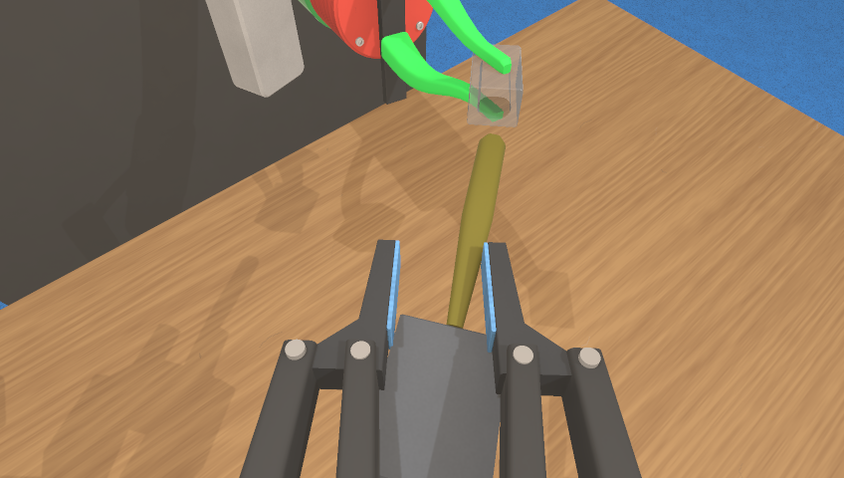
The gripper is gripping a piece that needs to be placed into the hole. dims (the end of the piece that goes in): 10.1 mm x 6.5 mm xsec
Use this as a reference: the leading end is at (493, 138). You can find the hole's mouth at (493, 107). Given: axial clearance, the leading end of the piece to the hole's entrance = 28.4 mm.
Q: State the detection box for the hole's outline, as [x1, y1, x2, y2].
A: [477, 96, 510, 118]

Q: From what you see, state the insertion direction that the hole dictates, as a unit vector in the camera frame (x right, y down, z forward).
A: [0.12, -0.74, 0.66]

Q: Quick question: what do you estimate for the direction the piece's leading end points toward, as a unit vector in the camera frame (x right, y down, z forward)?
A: [0.22, -0.77, 0.60]

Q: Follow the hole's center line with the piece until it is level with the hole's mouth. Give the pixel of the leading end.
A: (494, 97)

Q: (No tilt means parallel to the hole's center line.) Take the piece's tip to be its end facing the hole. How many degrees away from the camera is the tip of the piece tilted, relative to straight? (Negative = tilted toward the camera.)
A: -3.5°

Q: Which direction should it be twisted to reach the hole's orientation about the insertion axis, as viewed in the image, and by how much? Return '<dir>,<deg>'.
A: counterclockwise,4.8

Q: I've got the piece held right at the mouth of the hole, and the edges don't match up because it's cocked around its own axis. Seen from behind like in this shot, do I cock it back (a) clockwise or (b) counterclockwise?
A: b

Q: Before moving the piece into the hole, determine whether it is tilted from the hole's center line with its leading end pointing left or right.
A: Right

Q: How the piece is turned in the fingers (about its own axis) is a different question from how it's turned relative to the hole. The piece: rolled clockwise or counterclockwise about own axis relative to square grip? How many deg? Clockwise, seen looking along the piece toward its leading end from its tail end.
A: Clockwise, 4.1°

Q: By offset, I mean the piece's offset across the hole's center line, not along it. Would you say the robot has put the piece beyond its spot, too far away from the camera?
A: No

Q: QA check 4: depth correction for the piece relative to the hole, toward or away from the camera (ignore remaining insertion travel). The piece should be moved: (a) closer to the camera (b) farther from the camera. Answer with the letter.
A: b
